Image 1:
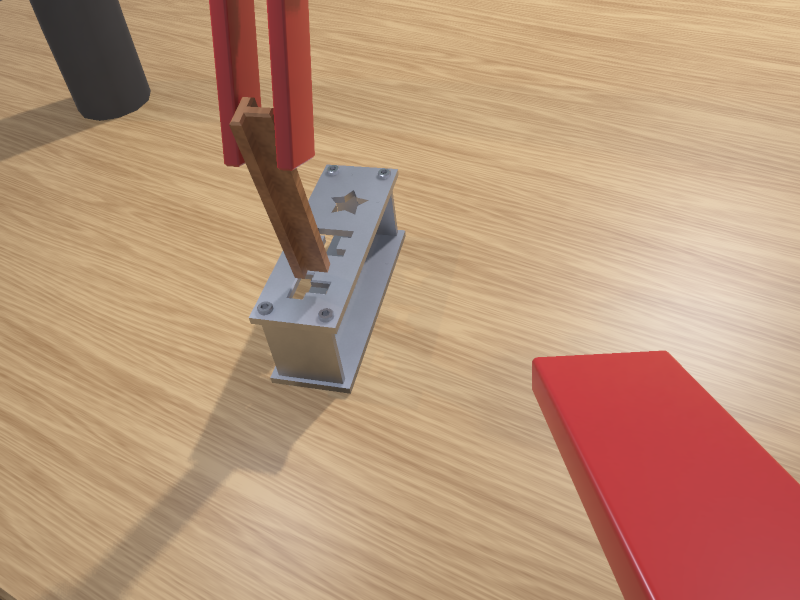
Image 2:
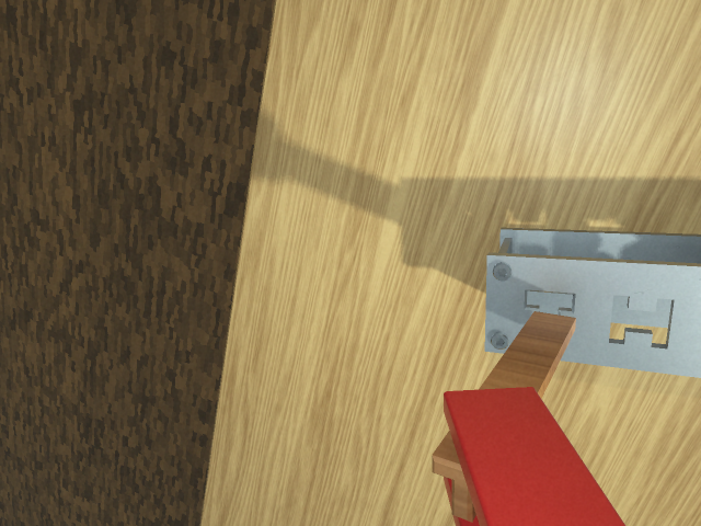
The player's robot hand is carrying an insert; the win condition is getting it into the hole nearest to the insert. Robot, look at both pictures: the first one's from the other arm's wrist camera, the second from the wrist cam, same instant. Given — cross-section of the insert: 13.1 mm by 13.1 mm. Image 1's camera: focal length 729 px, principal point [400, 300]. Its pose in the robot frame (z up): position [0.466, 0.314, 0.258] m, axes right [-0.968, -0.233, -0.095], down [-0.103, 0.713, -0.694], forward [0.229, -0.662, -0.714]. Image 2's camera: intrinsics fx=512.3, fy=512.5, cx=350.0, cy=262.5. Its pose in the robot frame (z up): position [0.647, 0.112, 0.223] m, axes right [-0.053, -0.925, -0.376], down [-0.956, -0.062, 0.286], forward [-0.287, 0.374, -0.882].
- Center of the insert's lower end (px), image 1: [314, 268]
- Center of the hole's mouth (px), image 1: [310, 286]
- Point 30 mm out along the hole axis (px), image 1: [296, 232]
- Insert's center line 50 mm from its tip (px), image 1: [283, 186]
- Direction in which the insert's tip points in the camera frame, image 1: [0.13, 0.55, 0.82]
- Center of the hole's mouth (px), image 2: [548, 313]
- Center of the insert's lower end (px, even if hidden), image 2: [554, 331]
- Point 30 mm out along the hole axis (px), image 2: [544, 350]
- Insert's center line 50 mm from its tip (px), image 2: [511, 405]
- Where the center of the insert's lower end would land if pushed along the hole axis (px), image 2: [554, 321]
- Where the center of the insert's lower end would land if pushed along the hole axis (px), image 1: [318, 283]
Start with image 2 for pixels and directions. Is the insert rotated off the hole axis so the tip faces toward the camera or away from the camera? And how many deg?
0 degrees
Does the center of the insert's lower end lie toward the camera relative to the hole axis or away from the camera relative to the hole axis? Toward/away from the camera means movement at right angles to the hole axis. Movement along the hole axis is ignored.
Away
